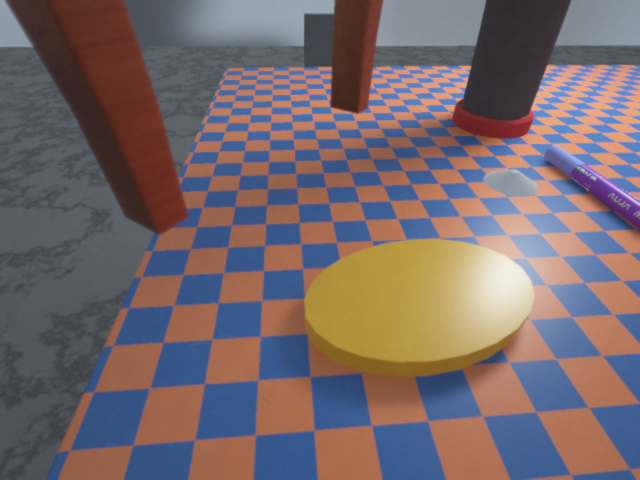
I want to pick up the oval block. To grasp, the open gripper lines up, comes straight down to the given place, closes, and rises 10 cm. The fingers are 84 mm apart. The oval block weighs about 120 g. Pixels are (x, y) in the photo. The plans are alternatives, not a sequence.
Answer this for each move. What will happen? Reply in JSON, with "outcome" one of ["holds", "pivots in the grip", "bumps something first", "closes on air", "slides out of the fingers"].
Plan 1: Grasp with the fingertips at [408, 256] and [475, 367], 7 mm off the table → {"outcome": "bumps something first"}
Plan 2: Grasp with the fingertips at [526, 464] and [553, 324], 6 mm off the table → {"outcome": "closes on air"}
